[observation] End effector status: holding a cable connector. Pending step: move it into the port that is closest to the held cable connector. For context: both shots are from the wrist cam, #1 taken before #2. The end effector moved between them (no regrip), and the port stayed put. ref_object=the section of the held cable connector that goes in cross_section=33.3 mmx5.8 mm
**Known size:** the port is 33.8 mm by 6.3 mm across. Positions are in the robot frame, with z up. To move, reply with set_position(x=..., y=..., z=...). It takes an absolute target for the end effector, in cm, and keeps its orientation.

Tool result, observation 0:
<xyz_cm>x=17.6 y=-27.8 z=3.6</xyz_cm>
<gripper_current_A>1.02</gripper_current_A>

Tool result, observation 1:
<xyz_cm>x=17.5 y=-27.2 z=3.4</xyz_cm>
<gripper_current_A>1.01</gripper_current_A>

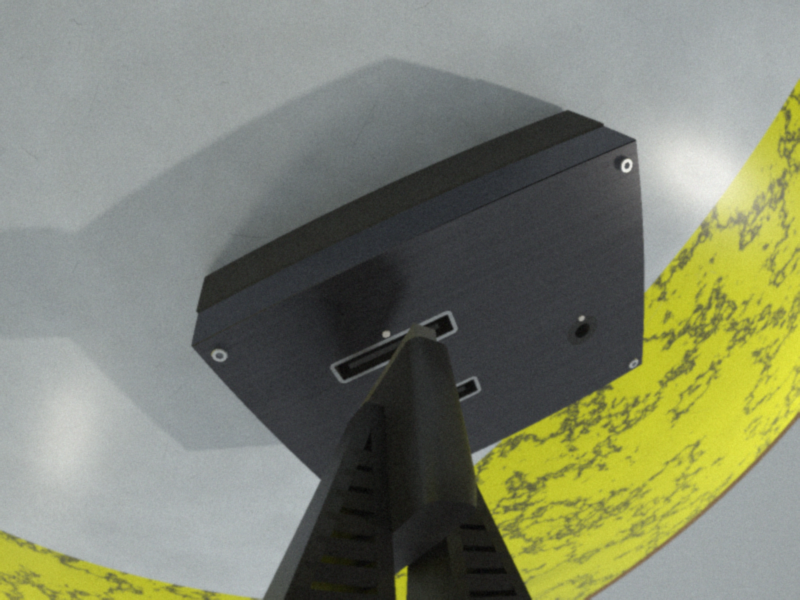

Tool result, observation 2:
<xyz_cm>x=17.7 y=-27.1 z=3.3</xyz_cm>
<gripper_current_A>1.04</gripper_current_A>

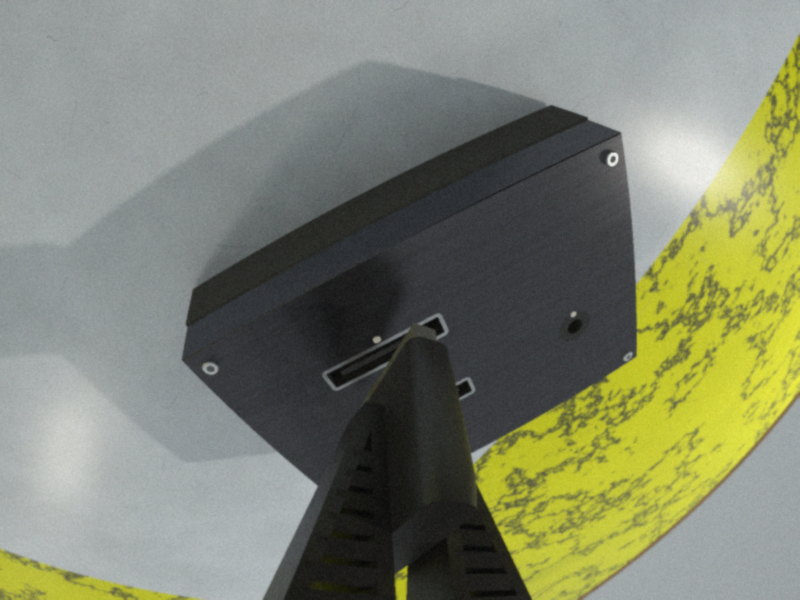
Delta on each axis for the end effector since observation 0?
x=0.1 y=0.7 z=-0.3

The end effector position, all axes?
x=17.7 y=-27.1 z=3.3

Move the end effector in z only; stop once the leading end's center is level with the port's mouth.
set_position(x=17.7, y=-27.1, z=2.5)
